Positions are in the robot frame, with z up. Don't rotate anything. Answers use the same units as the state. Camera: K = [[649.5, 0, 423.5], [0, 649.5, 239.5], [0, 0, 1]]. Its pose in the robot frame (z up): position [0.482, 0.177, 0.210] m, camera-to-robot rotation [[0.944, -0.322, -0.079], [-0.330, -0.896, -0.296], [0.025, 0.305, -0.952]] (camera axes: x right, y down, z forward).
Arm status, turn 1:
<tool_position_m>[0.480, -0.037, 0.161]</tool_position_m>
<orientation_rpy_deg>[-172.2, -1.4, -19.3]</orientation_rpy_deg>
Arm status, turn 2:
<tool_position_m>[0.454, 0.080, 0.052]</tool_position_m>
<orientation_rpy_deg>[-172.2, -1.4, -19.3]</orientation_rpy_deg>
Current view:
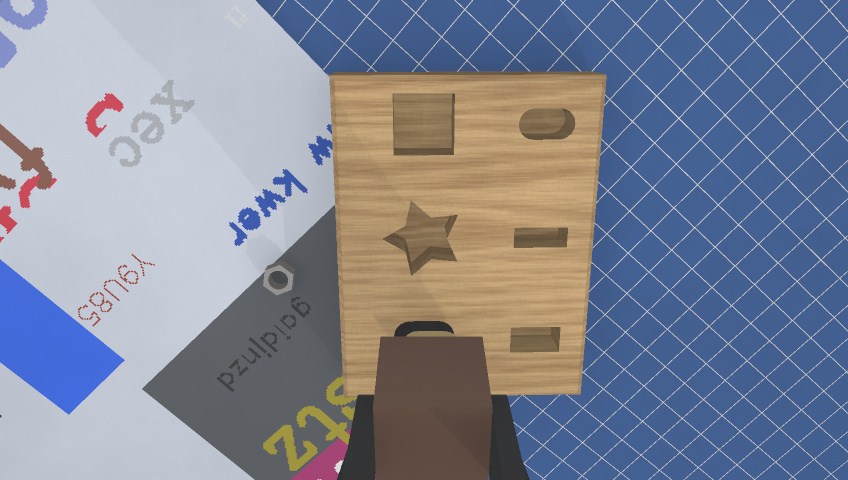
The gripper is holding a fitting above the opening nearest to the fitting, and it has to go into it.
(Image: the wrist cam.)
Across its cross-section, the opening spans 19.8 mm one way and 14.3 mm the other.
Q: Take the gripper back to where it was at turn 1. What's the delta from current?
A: [0.026, -0.117, 0.109]
